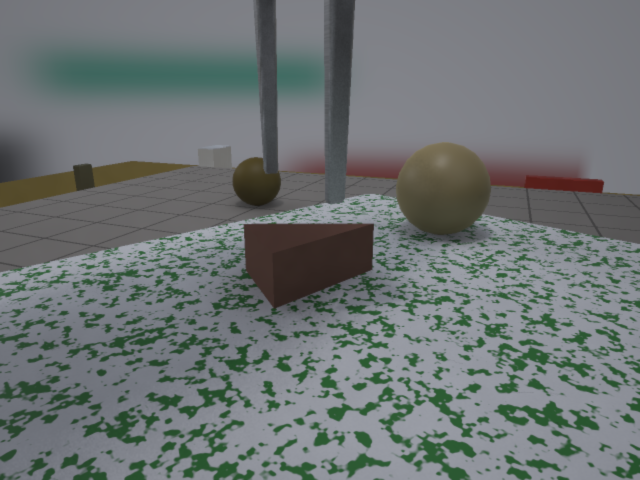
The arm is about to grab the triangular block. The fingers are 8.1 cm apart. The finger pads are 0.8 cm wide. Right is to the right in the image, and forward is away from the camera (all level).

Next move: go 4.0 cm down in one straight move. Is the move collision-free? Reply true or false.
true
